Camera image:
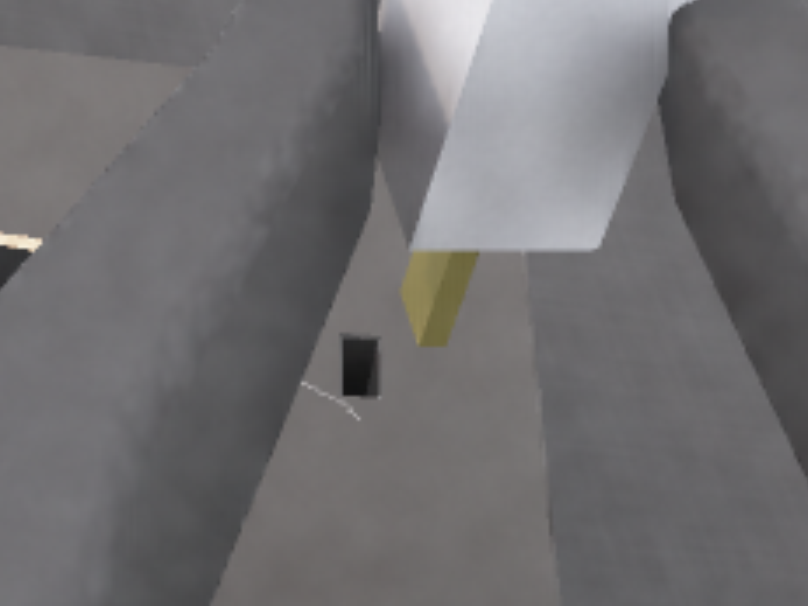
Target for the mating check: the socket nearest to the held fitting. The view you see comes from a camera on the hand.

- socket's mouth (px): (361, 365)
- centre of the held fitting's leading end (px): (422, 320)
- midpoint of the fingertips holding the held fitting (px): (517, 32)
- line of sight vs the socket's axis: 46°
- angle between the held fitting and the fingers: 75°
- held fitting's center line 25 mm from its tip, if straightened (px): (489, 42)

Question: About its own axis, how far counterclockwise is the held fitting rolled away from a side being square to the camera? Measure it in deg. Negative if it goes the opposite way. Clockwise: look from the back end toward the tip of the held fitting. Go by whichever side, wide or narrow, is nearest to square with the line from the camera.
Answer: +28

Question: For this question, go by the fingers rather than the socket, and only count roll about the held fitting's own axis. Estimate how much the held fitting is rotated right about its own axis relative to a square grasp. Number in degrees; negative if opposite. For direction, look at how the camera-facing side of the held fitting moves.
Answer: +15

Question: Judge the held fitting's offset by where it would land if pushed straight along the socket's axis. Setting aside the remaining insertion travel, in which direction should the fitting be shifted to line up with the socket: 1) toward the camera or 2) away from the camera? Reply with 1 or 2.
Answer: 2

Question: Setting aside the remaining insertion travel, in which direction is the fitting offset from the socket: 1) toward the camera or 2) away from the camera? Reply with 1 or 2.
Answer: 1

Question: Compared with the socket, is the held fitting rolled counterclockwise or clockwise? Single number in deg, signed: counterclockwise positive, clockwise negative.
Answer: +13

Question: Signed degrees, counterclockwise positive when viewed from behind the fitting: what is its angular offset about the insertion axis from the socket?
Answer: +13

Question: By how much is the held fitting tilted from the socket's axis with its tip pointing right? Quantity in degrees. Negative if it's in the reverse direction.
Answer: -4
